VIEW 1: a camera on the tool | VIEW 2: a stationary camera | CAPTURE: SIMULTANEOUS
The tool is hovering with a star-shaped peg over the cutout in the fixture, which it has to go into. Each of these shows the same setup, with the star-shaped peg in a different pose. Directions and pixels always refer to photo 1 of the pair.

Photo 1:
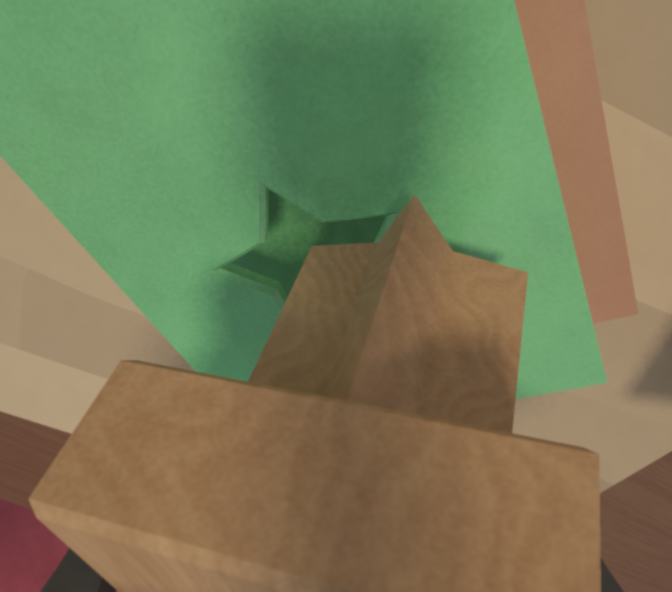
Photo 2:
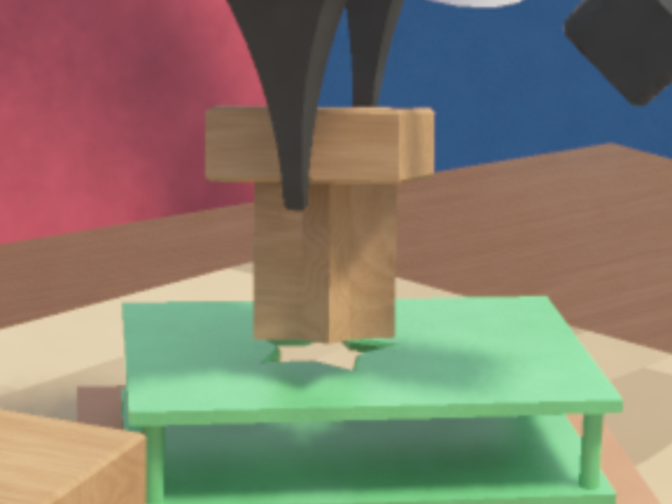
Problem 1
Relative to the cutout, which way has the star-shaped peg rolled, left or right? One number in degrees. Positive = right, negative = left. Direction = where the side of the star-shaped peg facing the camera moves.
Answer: 20

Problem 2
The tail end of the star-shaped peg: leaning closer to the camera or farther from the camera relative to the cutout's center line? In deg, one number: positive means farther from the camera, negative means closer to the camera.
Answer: 5

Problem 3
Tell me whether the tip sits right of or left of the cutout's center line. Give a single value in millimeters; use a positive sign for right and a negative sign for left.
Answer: 17.5
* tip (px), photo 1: (414, 283)
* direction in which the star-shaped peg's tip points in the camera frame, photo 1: [0.29, -0.71, 0.64]

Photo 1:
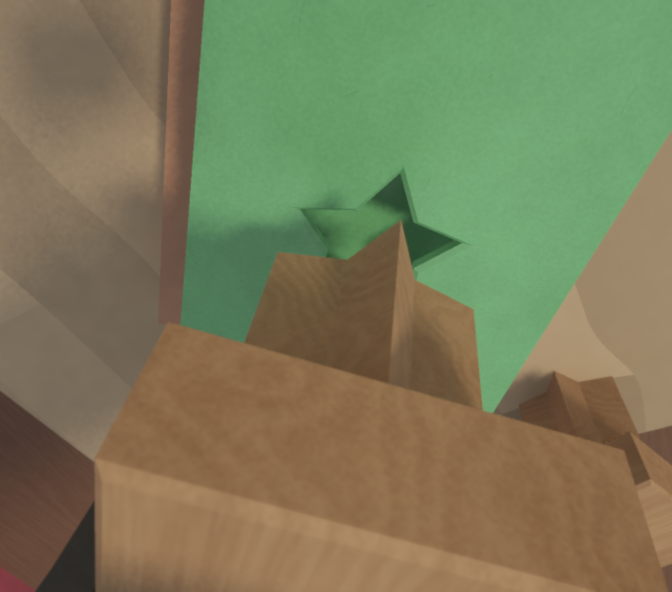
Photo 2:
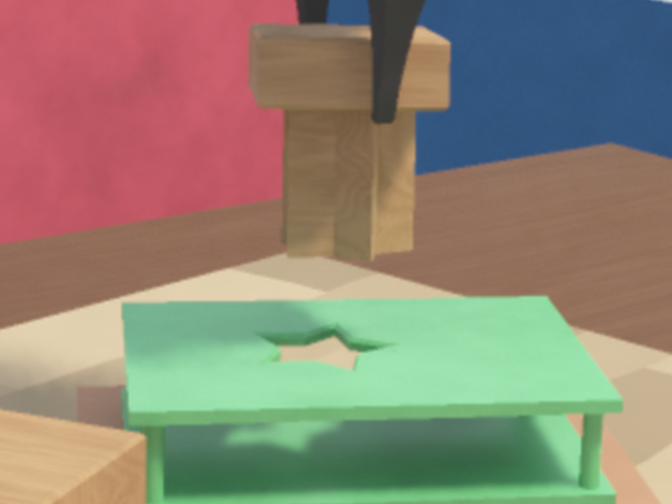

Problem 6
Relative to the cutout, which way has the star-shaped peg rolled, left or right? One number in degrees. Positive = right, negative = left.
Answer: 2

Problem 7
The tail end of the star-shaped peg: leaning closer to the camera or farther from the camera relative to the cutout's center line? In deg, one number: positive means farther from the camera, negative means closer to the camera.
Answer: -2

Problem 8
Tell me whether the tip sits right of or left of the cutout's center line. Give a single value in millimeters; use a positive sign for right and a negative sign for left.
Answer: -1.9
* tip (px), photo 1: (367, 305)
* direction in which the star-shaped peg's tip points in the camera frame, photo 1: [0.13, -0.62, 0.78]
